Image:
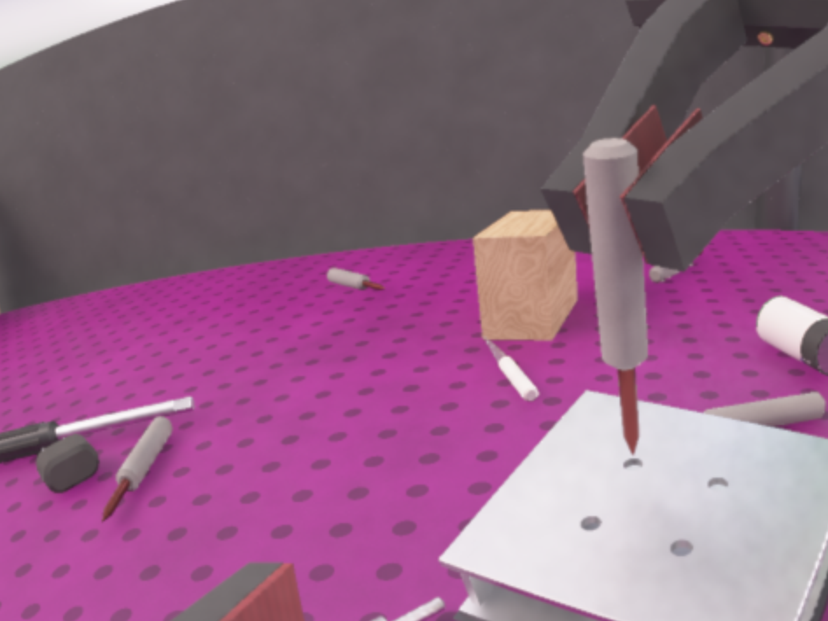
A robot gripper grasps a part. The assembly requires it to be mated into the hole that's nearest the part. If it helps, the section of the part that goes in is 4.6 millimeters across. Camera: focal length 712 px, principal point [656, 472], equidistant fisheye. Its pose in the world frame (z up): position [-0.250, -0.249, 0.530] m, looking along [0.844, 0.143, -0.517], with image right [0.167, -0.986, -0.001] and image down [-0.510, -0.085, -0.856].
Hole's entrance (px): [633, 464]
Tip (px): [633, 455]
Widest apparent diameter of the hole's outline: 20 px
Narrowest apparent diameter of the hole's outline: 13 px
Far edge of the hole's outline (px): [632, 458]
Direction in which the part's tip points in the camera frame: [0.04, 0.75, 0.66]
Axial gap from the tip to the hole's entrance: 8.0 mm
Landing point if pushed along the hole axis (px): [635, 477]
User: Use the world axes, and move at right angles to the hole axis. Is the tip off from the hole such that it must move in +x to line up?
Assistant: Yes
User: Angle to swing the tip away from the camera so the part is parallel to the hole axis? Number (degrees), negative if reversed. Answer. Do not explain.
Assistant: -1
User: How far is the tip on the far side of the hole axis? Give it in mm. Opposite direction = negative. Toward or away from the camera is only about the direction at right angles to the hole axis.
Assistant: -6.1
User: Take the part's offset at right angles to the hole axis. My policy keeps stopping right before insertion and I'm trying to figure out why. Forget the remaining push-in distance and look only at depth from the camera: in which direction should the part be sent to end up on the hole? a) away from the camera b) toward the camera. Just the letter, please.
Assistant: a
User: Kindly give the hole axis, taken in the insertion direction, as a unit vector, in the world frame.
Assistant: [0.16, -0.04, -0.99]
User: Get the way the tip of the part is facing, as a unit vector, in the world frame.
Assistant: [0.18, -0.01, -0.98]
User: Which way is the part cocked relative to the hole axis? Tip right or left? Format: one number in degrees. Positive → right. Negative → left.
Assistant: -2
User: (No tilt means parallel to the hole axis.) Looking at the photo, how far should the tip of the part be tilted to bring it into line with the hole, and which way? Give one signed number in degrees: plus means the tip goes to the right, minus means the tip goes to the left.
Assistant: 2°
